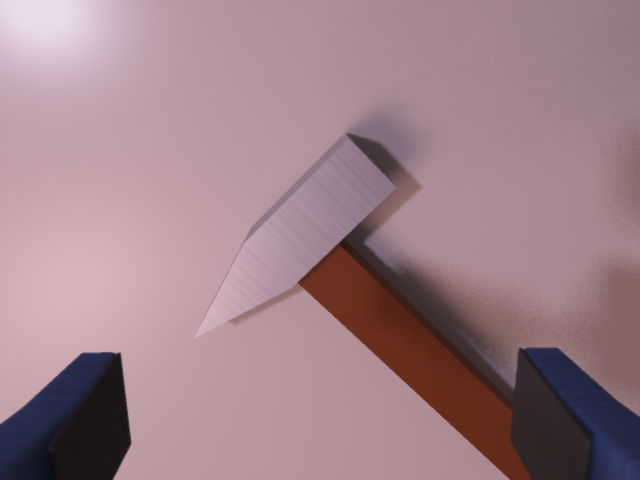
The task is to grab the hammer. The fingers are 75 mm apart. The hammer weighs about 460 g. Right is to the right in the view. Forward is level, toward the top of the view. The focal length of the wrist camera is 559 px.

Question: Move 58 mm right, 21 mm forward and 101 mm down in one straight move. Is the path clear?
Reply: Yes

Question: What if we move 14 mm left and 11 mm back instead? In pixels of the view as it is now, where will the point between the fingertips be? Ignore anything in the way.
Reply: (250, 444)

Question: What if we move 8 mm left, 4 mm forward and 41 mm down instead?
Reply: (289, 297)

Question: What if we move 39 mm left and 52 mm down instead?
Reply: (180, 297)

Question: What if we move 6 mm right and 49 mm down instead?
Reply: (339, 300)

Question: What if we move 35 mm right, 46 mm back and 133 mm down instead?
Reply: (396, 325)
